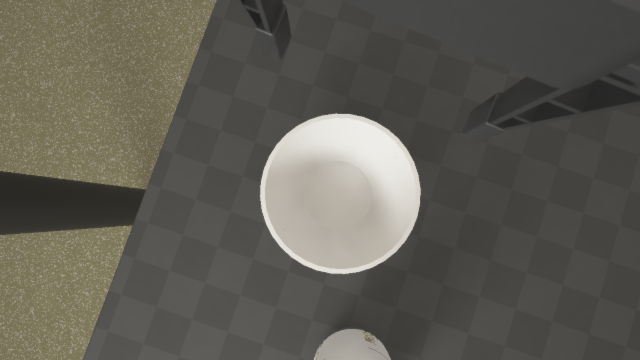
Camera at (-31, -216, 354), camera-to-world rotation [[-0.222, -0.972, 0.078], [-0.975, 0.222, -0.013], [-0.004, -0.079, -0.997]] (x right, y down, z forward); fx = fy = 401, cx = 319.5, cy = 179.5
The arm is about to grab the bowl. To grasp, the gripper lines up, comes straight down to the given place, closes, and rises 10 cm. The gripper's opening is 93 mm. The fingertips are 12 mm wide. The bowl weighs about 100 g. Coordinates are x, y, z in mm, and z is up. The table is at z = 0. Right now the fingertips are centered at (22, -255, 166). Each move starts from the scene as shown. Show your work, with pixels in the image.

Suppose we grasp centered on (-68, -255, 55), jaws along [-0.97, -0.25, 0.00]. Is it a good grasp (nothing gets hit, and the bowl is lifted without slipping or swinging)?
Open fingertips: (354, 193) and (414, 306)
Their height above the table: 55 mm
Way in: clear.
Between the pads: nothing. They close 5 mm short of it.
Answer: No.

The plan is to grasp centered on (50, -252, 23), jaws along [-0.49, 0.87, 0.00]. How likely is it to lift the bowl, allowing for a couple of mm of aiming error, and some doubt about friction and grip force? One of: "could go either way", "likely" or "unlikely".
Open fingertips: (300, 144) and (382, 71)
Their height above the table: 23 mm
Way in: a finger hits the bowl at (293, 133).
Answer: unlikely
